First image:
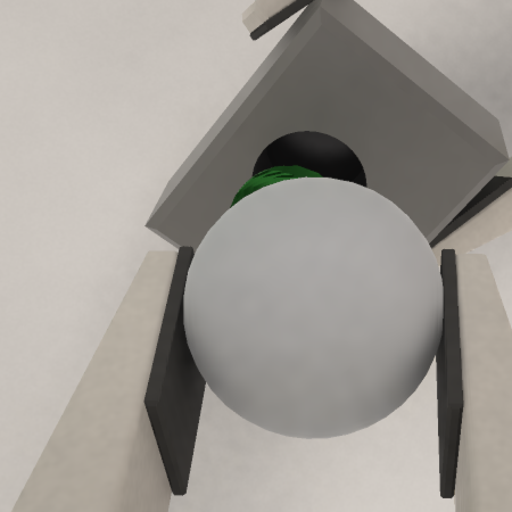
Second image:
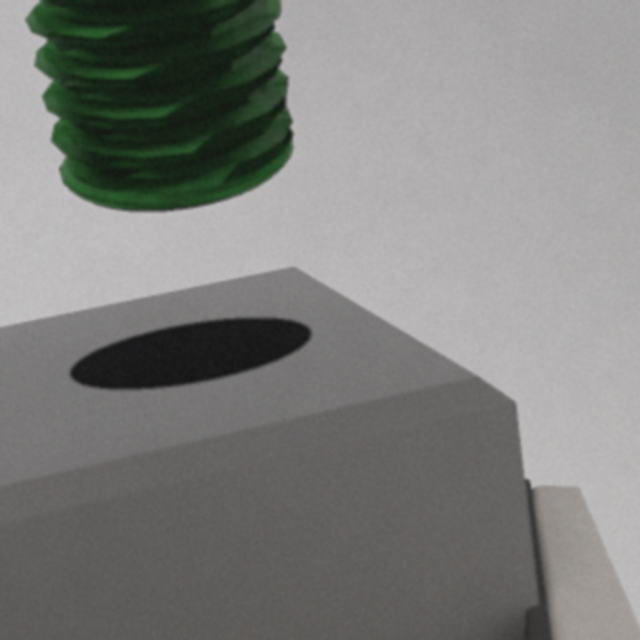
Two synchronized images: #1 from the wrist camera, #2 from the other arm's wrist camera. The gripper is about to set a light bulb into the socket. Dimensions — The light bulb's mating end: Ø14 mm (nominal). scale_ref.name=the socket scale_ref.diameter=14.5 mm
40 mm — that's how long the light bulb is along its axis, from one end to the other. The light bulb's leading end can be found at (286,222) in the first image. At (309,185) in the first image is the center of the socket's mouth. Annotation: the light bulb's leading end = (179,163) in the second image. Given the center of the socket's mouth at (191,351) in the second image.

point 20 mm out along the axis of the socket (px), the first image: (293,260)
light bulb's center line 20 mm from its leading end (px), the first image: (304,275)
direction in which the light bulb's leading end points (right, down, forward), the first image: [-0.19, -0.27, 0.94]
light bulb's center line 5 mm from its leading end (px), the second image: (165,80)
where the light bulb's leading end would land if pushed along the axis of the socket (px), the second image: (210,342)
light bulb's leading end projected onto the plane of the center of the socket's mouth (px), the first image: (295,184)
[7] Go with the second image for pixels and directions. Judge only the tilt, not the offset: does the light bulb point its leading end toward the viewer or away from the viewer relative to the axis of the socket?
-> away
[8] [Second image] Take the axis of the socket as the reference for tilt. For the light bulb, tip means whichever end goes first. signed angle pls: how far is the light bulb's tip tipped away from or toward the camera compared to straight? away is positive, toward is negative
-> +15.8°
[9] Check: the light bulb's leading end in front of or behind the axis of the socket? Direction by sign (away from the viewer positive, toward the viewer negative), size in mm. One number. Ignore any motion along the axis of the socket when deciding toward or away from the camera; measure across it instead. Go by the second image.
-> +1.3
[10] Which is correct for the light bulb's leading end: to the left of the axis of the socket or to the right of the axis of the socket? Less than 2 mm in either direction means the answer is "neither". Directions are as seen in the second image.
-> neither
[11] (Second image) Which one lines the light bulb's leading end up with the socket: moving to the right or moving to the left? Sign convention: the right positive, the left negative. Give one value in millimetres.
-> -1.2
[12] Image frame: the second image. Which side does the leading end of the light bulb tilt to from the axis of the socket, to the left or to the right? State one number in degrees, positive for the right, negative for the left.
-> -0.7
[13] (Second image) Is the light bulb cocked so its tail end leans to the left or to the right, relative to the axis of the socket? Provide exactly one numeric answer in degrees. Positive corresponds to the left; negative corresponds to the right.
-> -0.7
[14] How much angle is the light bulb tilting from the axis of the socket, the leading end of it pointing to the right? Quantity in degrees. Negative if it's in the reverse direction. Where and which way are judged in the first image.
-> -8.6
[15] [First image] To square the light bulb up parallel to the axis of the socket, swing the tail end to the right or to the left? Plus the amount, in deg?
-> 8.6° left
